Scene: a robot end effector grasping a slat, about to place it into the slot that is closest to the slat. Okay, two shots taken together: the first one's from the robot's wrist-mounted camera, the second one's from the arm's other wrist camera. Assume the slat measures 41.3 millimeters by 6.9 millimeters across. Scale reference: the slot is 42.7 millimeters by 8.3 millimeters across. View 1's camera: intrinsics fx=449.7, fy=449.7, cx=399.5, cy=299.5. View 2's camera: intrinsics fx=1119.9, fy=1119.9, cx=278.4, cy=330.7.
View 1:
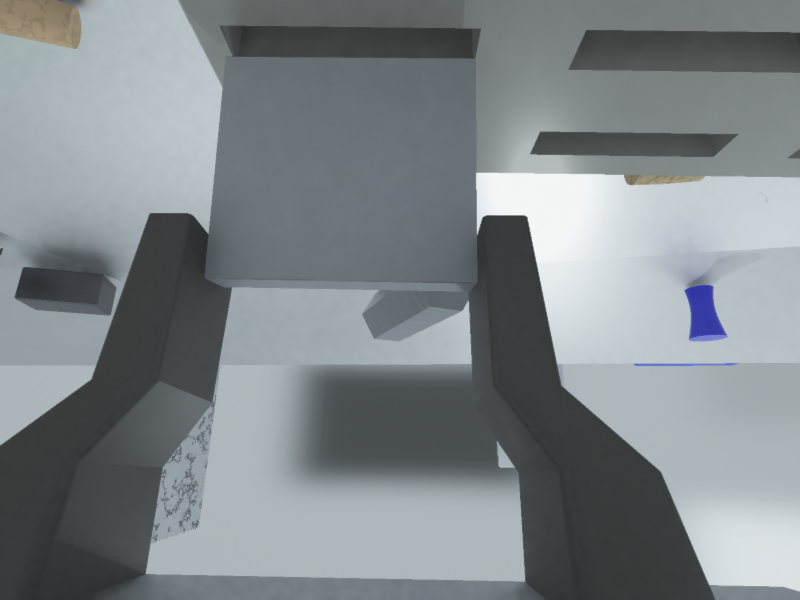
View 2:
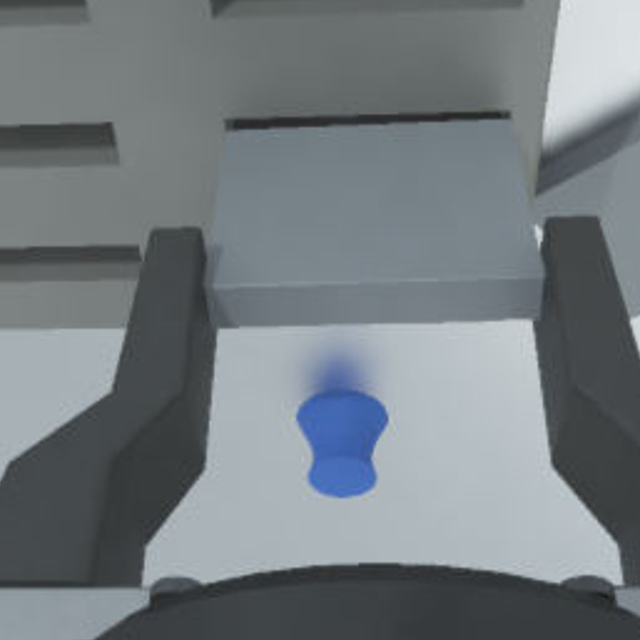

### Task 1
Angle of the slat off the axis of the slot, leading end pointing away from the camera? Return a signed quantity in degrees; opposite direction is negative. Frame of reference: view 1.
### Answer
-7
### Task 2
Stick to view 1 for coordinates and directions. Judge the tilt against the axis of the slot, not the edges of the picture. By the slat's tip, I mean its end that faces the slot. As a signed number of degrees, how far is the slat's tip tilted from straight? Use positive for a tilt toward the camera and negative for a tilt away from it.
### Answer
+7°
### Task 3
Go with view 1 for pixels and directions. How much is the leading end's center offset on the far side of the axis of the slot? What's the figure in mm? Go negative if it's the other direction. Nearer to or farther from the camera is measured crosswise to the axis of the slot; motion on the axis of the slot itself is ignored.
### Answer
1.3
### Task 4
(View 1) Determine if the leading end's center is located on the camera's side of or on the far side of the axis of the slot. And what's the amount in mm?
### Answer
far side, 1.3 mm
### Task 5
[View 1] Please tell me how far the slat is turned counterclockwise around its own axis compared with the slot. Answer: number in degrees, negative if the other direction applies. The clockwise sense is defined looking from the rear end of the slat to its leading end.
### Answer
1
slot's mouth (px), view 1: [352, 48]
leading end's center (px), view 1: [352, 70]
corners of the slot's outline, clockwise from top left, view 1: [219, 25], [481, 28], [473, 68], [236, 65]
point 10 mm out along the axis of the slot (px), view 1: [349, 96]
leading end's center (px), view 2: [367, 144]
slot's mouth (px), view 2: [367, 137]
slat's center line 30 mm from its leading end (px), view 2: [371, 265]
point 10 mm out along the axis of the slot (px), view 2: [368, 180]
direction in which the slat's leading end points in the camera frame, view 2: [0.04, -0.65, 0.76]
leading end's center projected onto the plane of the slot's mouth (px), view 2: [366, 130]
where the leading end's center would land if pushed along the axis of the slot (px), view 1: [353, 54]
